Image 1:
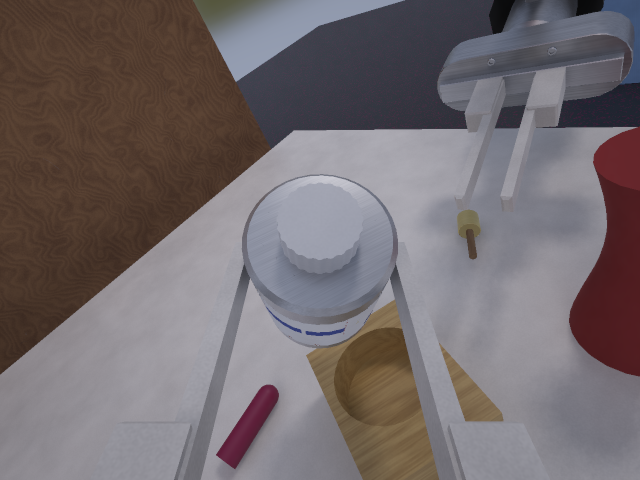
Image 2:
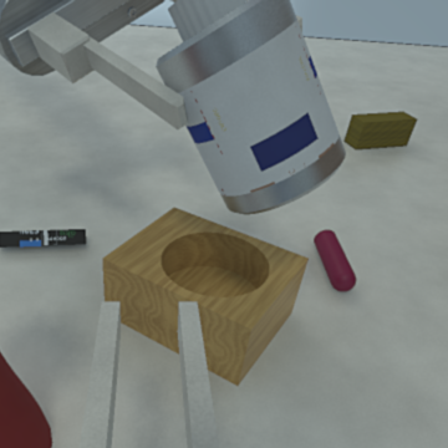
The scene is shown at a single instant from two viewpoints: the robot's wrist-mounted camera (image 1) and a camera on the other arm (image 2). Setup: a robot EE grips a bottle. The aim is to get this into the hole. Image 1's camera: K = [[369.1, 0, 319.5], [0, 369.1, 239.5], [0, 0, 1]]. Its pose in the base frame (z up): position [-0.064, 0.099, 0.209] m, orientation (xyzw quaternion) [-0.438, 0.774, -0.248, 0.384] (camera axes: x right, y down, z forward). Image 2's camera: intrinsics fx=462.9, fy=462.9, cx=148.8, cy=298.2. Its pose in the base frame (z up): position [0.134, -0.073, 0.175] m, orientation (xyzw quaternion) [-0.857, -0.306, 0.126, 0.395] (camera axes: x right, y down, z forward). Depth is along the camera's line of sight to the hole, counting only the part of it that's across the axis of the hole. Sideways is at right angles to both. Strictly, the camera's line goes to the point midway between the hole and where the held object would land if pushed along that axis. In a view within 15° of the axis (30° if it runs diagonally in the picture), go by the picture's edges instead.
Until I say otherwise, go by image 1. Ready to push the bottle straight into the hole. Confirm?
Not yet. Swing the bottle's upper end 9° to the left and 33° away from the viewer, pivoting on its bottom. Shift the bottle 8.4 mm to the right and 22.6 mm toward the viewer. Then guide it straight in.
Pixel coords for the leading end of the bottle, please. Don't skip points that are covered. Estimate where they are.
[319, 295]
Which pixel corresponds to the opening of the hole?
[383, 371]
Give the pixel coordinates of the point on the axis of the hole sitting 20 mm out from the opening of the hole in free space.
[371, 350]
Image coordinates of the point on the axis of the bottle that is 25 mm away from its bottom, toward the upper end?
[319, 278]
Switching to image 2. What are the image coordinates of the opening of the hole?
[214, 261]
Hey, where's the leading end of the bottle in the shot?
[284, 182]
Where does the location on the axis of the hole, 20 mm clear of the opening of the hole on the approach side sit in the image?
[219, 227]
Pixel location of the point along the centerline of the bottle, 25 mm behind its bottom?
[260, 128]
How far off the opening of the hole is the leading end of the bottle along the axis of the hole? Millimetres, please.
47.2 mm
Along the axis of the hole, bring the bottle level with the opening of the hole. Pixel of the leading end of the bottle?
[263, 271]
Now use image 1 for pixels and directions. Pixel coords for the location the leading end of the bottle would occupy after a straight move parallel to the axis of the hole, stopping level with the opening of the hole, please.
[351, 348]
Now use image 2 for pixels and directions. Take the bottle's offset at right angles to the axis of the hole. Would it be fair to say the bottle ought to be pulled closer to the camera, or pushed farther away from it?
pushed
